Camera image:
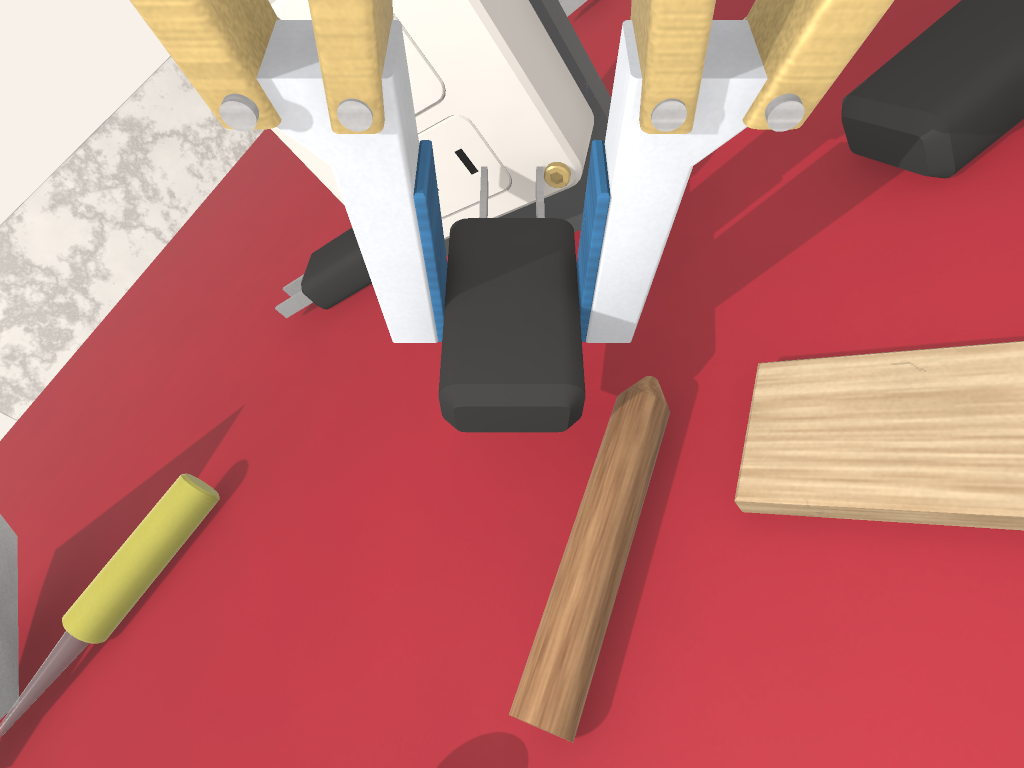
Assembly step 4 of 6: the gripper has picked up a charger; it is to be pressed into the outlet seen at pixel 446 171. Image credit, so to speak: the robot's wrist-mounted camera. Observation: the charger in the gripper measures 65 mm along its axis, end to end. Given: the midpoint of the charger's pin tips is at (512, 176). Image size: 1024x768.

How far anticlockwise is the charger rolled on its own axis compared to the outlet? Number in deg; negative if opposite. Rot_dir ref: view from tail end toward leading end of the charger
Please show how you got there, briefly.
Across its leading end, its midline runs from (481, 176) to (542, 176)
Matched to the outlet, that would run from (487, 189) to (537, 162)
So it's rolled about 35° clockwise
Final answer: -35
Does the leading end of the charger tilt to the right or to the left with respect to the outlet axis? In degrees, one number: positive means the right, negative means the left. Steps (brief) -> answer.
Leading end at (512, 176)
50 mm back along its center line: (512, 353)
If it were straight, that would be at (457, 338)
The difference has a component of 55.8 px to the right
At about 5.19 px/mm, that's 55.8 / 5.19 = 10.8 mm
Its tail end leans asin(10.8 / 50) = 12° that way, so its leading end points to the left
Final answer: -12
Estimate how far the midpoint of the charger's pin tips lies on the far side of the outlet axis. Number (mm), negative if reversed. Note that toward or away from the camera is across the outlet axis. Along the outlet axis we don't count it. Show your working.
Leading end at (512, 176), outlet at (446, 171)
Gap along the axis ≈ 1.7 mm
Pushed straight in, it lands at (513, 171)
Its miss has a component of 26.7 px nearer to the camera
Scale that way ≈ 3.37 px/mm
Offset = 26.7 / 3.37 = 7.9 mm
Final answer: -7.9
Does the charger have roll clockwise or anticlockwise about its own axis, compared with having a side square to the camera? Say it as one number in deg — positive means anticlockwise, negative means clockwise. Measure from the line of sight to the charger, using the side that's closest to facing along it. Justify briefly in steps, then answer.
Across its leading end, its midline runs from (481, 176) to (542, 176)
Square to the camera, that would run from (481, 176) to (542, 176)
So it's rolled about 0°
Final answer: 0
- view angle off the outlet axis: 40 degrees
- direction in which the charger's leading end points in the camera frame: [0.00, -0.85, 0.52]
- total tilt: 12 degrees
